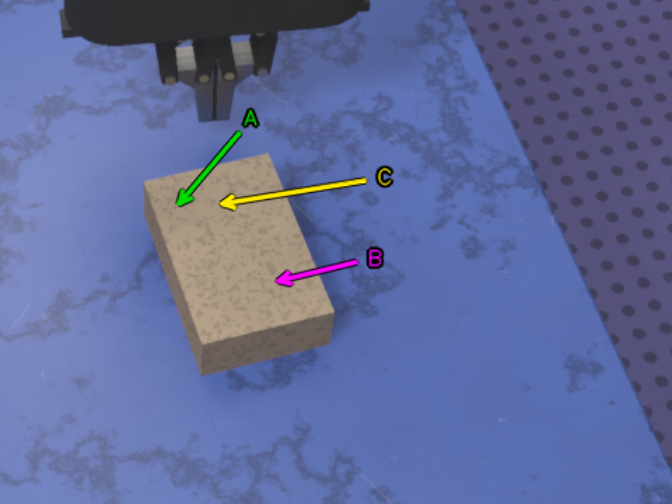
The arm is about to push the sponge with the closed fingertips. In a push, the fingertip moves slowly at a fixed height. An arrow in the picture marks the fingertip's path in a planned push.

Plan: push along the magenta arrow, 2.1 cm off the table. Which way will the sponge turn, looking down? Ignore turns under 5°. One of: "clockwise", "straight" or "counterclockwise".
clockwise
